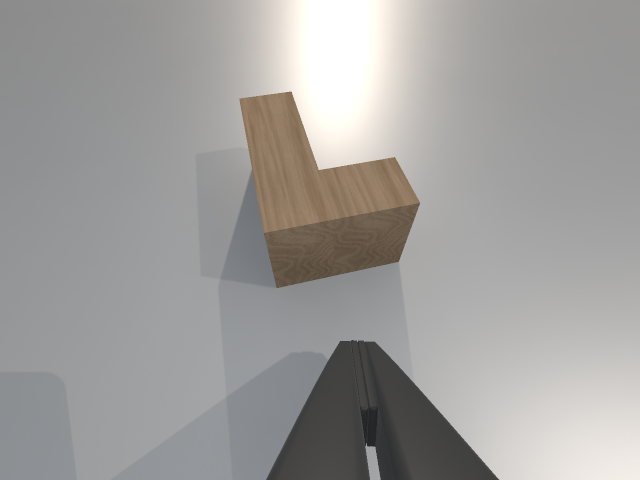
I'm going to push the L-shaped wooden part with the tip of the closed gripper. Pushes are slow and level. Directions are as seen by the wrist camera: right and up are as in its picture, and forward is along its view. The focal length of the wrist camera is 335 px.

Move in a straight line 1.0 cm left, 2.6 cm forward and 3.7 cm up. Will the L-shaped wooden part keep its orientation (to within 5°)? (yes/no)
yes
